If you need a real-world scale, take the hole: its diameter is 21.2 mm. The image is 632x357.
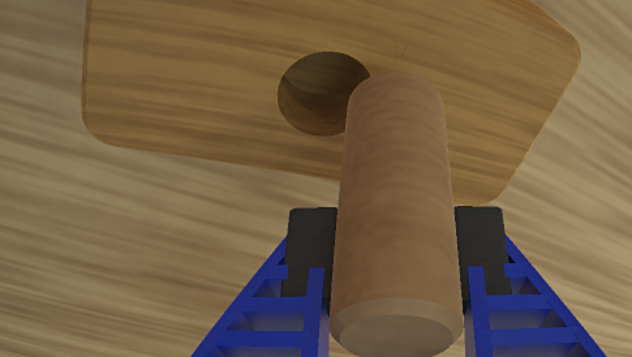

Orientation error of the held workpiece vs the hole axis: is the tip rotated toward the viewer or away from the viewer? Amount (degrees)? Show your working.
If it were straight, the held workpiece would be seen about 31° from end-on
It's seen about 39° from end-on
Its back end leans 39 - 31 = 8° away from the viewer, so its tip points toward the viewer
Answer: toward, 8°

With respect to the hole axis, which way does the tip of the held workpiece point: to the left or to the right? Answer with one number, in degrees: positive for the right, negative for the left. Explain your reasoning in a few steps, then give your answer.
Tip at [395, 105]
50 mm back along its center line: [396, 335]
If it were straight, that would be at [461, 298]
The difference has a component of 70.8 px to the left
At about 7.47 px/mm, that's 70.8 / 7.47 = 9.5 mm
Its back end leans asin(9.5 / 50) = 11° that way, so its tip points to the right
Answer: 11

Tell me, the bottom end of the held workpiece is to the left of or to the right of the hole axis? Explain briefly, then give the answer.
Tip at [395, 105], hole at [325, 95]
Gap along the axis ≈ 10.8 mm
Pushed straight in, it lands at [387, 81]
Its miss has a component of 62.9 px to the right
Scale that way ≈ 4.63 px/mm
Offset = 62.9 / 4.63 = 13.6 mm
Answer: right
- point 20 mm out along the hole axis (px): [332, 145]
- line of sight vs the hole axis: 28°
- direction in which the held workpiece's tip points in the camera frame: [-0.02, -0.84, 0.53]
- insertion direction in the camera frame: [-0.19, -0.73, 0.65]
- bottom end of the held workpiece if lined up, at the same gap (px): [329, 120]
